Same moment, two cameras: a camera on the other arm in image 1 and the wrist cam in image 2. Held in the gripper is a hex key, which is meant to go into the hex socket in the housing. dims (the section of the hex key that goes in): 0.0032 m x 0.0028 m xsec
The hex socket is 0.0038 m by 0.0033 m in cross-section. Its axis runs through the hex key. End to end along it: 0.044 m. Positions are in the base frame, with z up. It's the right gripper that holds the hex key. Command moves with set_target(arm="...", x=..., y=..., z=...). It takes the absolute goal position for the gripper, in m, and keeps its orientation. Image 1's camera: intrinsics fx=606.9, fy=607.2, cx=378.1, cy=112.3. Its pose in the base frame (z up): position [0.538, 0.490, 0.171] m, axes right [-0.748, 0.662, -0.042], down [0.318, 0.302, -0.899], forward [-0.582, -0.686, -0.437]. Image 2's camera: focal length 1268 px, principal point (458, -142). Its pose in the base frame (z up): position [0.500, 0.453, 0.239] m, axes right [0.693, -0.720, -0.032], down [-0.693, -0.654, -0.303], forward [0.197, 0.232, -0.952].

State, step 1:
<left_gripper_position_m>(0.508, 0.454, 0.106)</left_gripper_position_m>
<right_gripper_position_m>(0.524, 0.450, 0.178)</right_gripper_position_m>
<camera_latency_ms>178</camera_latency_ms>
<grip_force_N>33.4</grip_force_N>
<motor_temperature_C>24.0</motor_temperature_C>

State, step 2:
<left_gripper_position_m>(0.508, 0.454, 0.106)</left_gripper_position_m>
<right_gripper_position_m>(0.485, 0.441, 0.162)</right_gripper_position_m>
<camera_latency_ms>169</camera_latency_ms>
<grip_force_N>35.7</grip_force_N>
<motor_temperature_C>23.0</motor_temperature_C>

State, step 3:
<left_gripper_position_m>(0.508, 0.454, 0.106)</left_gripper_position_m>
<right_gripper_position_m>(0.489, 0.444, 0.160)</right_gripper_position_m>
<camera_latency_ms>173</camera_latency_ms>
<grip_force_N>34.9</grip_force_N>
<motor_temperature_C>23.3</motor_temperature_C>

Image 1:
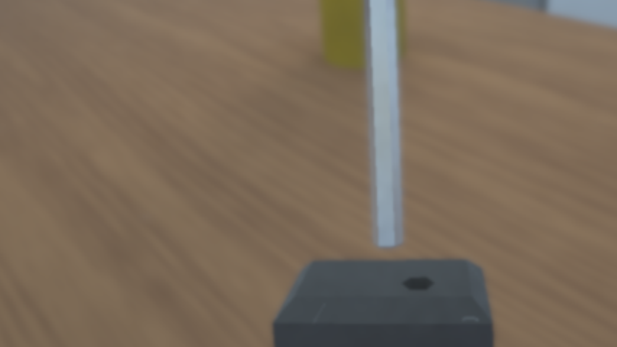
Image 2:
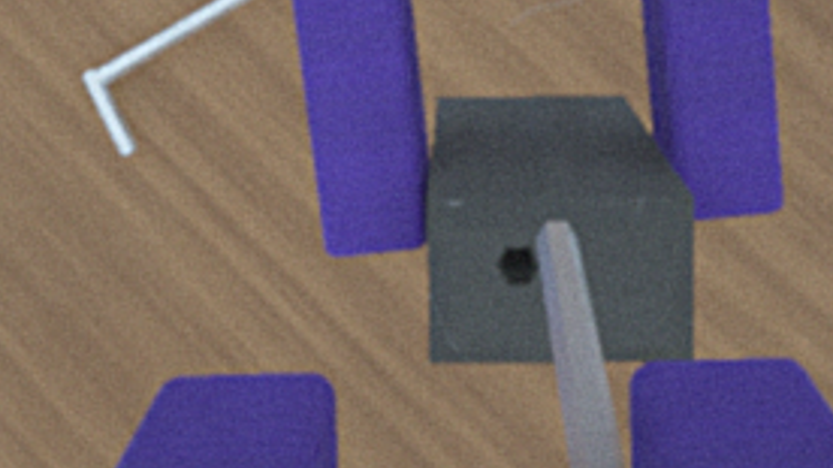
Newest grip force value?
34.9 N

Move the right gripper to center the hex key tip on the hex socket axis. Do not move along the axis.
set_target(arm="right", x=0.484, y=0.443, z=0.159)
